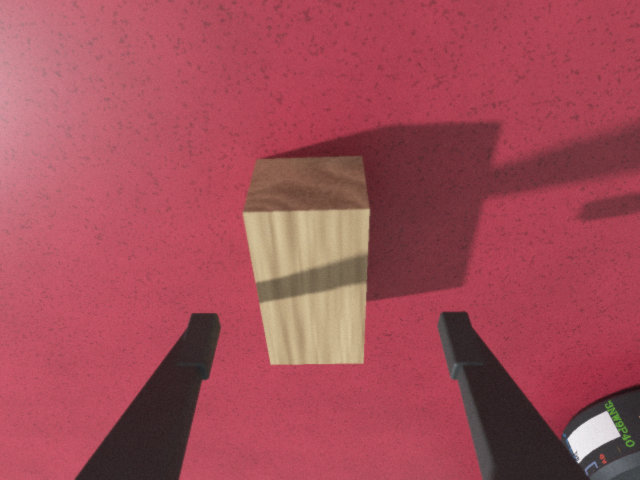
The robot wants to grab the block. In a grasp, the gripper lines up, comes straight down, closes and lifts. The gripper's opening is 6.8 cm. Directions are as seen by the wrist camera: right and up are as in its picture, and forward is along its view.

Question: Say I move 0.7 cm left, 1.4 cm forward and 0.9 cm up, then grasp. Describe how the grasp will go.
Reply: It's held firmly, and lifts cleanly.

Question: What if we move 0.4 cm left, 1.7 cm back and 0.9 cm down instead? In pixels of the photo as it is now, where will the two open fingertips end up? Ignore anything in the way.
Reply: (190, 363) and (440, 362)

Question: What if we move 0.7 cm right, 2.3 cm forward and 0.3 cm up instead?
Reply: (253, 299) and (440, 298)

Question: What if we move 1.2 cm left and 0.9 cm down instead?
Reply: (183, 349) and (400, 349)
